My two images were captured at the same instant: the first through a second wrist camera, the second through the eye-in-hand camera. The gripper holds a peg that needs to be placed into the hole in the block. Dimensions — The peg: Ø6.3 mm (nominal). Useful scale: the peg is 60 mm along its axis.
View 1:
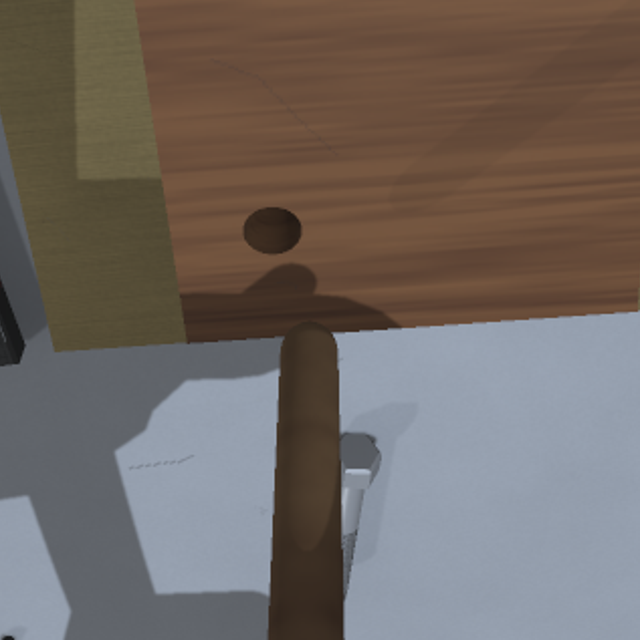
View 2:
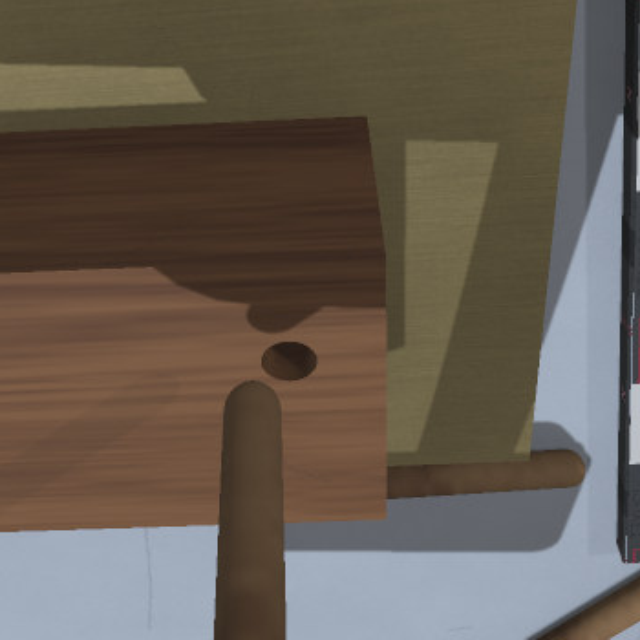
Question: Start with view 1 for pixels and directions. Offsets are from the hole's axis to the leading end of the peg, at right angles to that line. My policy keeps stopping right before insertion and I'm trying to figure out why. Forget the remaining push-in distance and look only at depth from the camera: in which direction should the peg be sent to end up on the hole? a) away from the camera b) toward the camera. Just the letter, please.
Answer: b
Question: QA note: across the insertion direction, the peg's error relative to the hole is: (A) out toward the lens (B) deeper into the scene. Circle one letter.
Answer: B
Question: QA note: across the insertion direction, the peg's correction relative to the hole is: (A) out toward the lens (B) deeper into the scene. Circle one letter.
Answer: A
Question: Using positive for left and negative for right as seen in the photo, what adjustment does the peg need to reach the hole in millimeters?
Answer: +4.4 mm
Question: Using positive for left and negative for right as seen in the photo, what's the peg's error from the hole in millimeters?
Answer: -4.4 mm
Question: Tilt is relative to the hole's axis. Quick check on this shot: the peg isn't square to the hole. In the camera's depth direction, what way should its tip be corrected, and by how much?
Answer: Away from the camera, 2.9°
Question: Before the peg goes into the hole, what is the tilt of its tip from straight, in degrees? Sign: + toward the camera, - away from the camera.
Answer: +2.9°
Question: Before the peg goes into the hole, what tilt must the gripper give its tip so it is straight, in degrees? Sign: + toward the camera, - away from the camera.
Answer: -2.9°
